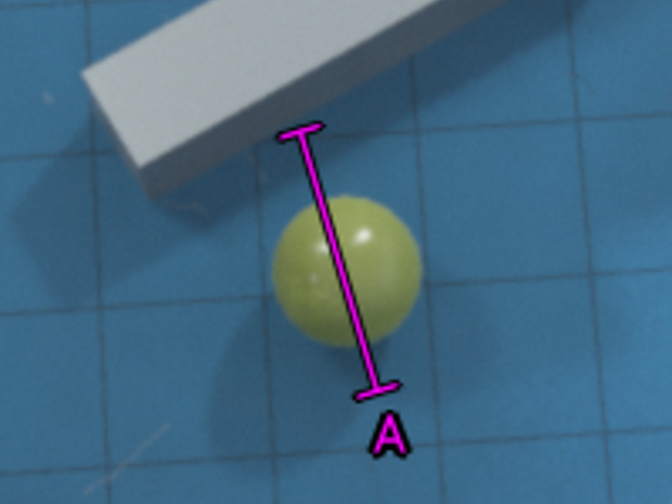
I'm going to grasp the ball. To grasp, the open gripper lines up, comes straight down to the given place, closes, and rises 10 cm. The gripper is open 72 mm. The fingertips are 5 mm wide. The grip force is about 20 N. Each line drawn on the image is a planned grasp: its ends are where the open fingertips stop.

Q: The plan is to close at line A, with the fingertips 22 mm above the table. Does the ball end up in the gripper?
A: Yes.
